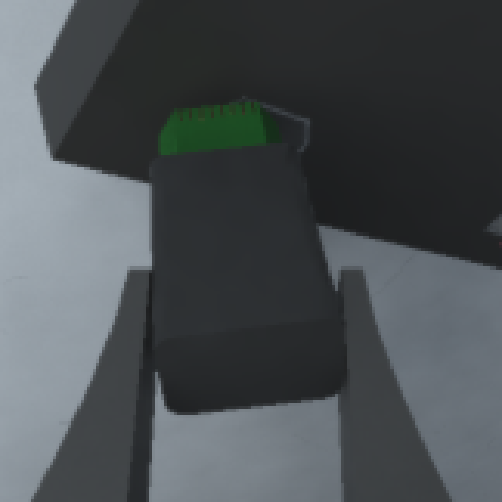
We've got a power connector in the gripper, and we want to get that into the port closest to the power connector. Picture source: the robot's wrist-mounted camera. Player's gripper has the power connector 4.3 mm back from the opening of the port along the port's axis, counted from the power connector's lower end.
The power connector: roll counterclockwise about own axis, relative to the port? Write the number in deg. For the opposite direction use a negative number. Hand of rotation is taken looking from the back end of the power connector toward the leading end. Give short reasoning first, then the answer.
Across its leading end, its midline runs from (160, 140) to (277, 127)
Matched to the port, that would run from (166, 107) to (268, 158)
So it's rolled about 36° counterclockwise
=> 36
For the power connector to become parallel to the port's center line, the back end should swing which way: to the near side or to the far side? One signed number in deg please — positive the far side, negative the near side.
18
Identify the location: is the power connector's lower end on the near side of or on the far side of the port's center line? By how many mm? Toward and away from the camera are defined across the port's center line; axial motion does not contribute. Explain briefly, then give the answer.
Leading end at (219, 134), port at (258, 134)
Gap along the axis ≈ 4.3 mm
Pushed straight in, it lands at (212, 117)
Its miss has a component of 33.2 px to the near side
Scale that way ≈ 3.9 px/mm
Offset = 33.2 / 3.9 = 8.5 mm
=> Near side, 8.5 mm
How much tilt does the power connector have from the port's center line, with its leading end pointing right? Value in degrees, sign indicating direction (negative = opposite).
6
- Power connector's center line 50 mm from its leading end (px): (246, 326)
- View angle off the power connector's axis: 30°
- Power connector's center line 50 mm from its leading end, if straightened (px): (309, 373)
